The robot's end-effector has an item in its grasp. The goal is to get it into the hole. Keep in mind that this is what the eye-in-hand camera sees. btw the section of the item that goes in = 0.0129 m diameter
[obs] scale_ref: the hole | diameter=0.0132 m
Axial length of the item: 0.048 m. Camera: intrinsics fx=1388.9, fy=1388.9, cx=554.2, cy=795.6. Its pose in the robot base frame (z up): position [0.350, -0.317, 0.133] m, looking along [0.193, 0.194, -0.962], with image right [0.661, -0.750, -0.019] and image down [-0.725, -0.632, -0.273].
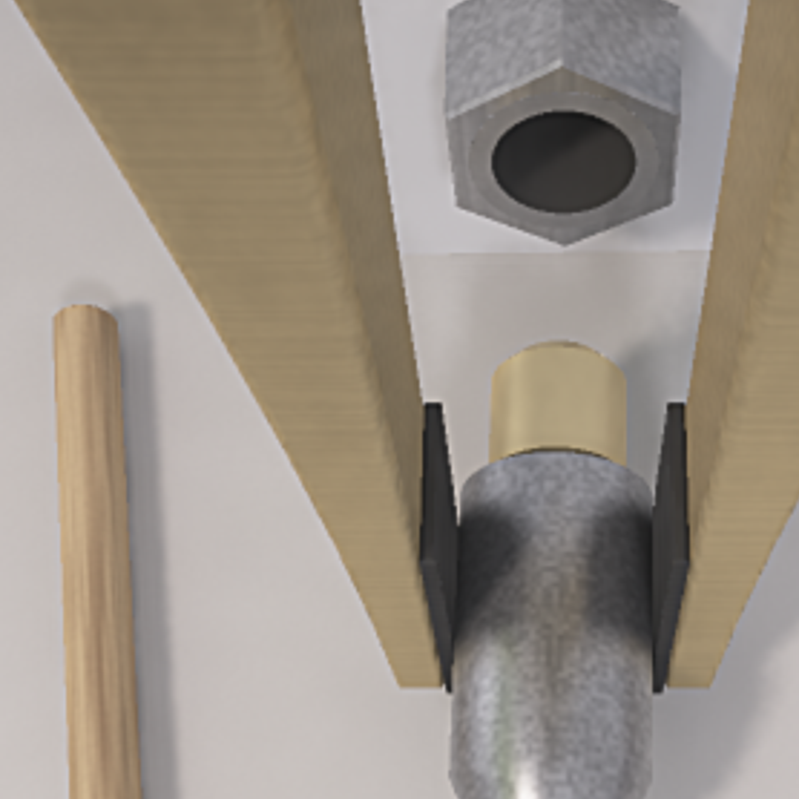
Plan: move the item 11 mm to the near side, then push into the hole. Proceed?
Yes. It's already straight, so go ahead.

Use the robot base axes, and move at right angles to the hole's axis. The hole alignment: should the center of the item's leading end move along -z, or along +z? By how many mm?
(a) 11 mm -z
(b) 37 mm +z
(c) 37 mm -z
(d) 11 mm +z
d

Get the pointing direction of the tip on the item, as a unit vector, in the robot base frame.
[0.76, 0.65, 0.01]

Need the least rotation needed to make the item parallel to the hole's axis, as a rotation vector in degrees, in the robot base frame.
[0, 0, 1]

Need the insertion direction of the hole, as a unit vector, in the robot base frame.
[0.75, 0.66, 0.00]

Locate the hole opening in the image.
[563, 164]

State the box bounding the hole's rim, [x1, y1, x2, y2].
[491, 110, 635, 213]

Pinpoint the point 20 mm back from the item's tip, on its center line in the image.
[555, 560]

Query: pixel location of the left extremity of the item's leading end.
[512, 367]

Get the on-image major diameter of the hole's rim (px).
144 px

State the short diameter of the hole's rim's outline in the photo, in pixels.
102 px

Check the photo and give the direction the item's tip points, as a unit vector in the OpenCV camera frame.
[0.02, -0.96, 0.26]

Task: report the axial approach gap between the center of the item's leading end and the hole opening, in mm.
14 mm

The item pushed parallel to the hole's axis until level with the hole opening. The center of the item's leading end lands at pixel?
[559, 244]
